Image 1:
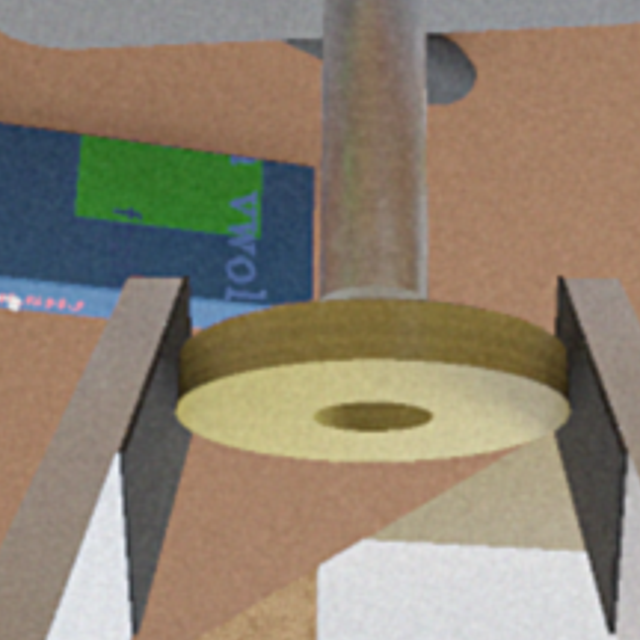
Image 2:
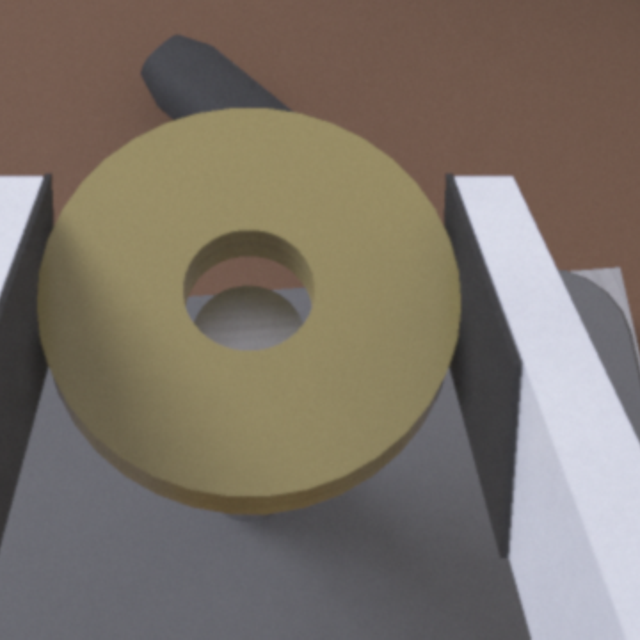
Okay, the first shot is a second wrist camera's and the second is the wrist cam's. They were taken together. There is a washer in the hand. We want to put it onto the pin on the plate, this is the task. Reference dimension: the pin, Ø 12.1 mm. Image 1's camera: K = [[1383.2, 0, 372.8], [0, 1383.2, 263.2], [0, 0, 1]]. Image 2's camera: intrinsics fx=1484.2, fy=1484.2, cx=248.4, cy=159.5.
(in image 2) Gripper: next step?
It's lined up and straight, so slide it straight on.
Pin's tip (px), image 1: (373, 305)
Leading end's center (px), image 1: (373, 361)
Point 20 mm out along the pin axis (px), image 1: (373, 486)
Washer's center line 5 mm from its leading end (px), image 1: (373, 406)
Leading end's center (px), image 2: (248, 314)
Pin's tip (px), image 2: (248, 337)
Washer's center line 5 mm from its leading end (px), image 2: (248, 293)
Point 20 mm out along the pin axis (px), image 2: (248, 257)
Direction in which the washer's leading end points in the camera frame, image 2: [0.00, 0.49, 0.87]
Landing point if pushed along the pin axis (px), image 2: (248, 337)
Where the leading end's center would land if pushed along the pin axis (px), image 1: (373, 305)
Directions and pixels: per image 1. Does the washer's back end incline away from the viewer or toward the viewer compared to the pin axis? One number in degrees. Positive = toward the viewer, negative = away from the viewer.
0
